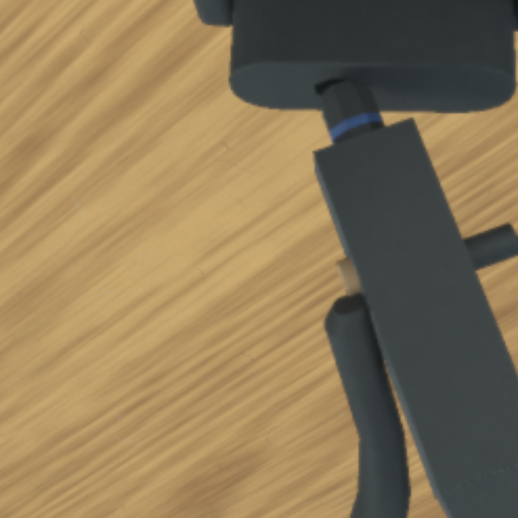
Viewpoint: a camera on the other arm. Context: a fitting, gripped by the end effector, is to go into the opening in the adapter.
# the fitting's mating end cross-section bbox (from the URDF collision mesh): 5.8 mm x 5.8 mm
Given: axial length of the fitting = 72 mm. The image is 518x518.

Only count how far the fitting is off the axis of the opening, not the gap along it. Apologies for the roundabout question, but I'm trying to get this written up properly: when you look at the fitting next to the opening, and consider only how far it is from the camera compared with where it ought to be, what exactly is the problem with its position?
It's too close to the camera

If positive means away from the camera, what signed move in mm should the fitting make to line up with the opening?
+4.3 mm

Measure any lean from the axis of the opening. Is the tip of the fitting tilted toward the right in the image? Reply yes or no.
no
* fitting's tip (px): (340, 89)
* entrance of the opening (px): (342, 89)
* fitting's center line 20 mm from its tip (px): (405, 256)
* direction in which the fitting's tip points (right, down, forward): [-0.34, -0.87, 0.36]
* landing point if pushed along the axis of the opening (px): (341, 74)
